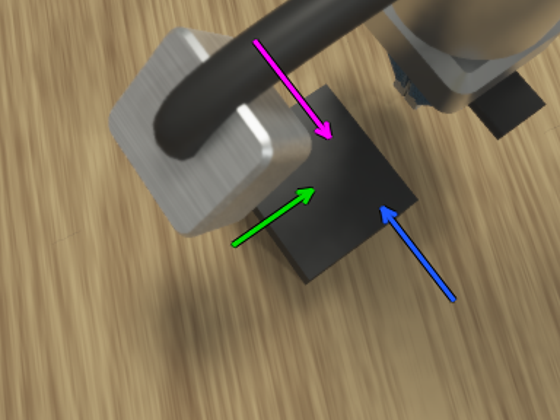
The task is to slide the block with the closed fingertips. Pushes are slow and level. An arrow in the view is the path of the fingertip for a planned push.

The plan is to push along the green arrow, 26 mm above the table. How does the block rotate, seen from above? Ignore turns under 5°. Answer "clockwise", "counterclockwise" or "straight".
straight
